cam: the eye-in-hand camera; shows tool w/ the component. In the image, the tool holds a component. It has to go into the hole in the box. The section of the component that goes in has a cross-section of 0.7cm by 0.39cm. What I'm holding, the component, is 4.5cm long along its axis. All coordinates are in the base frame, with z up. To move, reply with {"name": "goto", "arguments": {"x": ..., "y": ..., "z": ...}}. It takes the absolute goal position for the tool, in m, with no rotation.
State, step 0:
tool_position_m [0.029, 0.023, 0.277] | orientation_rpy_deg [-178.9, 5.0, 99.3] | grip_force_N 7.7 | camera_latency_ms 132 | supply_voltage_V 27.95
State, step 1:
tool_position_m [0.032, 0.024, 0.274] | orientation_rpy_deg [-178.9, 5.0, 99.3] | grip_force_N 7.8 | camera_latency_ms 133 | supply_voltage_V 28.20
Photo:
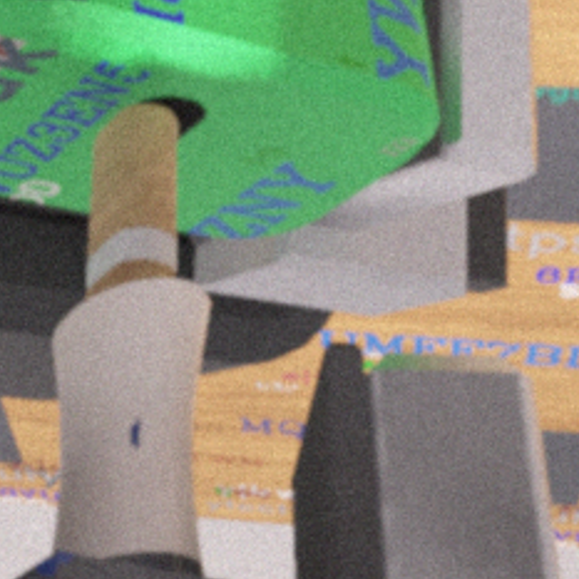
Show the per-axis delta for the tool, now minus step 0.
[0.003, 0.001, -0.003]
